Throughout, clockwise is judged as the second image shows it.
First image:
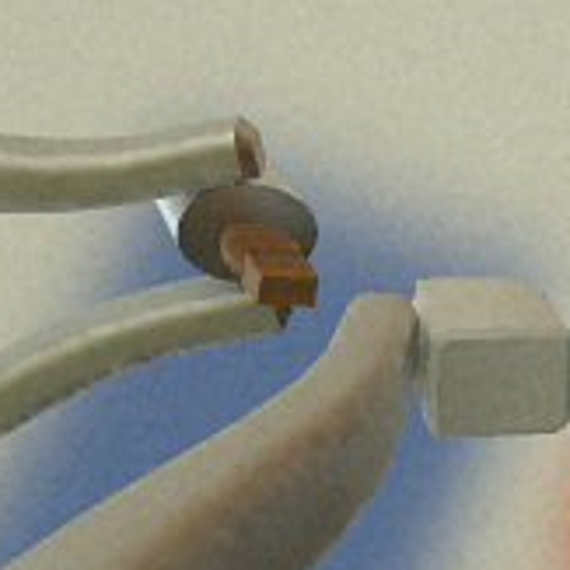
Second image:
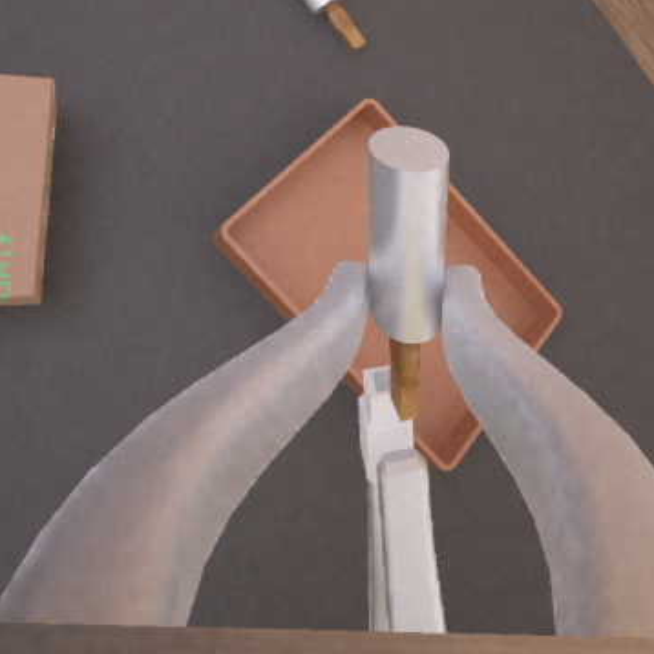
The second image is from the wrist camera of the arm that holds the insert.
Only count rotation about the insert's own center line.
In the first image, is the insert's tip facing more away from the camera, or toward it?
Toward
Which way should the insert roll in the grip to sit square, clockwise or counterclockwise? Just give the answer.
Clockwise
